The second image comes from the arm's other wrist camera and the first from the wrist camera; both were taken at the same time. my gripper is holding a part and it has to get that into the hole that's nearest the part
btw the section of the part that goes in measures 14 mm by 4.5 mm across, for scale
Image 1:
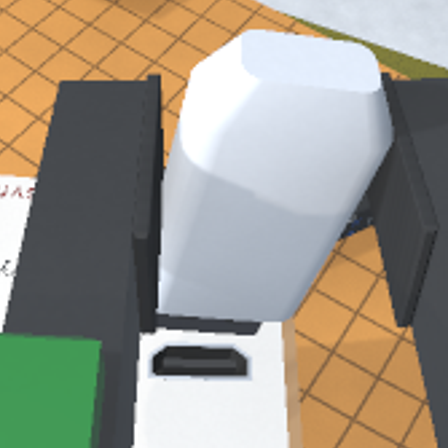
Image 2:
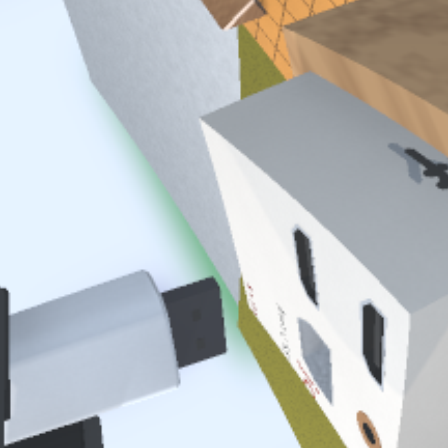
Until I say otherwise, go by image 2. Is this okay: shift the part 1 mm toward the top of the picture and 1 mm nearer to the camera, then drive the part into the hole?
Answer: No. Swing the part's rear end 7 degrees toward the bottom of the picture and 2 degrees further from the camera, pivoting on its leading end. Then make that move, and slide it straight in.
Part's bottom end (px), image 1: (203, 318)
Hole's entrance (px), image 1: (200, 361)
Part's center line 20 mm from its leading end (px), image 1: (237, 239)
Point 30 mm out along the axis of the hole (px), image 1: (220, 272)
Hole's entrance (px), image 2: (305, 265)
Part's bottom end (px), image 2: (219, 311)
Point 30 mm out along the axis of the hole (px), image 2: (137, 346)
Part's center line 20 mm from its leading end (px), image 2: (97, 352)
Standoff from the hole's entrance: 16 mm
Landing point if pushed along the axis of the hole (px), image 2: (306, 269)
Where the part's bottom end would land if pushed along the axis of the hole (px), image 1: (194, 361)

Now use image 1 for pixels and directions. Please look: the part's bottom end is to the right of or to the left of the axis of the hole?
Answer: Left
